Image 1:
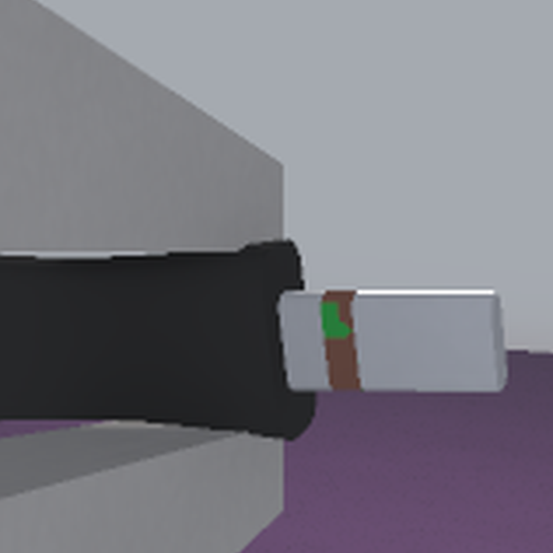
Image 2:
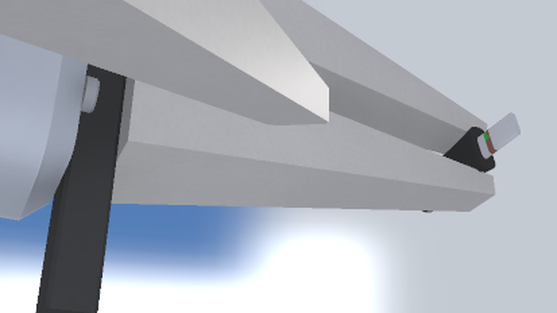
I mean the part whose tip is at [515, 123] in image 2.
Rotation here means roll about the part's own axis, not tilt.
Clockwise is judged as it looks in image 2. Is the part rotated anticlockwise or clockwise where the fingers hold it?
anticlockwise
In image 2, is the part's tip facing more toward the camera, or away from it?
toward
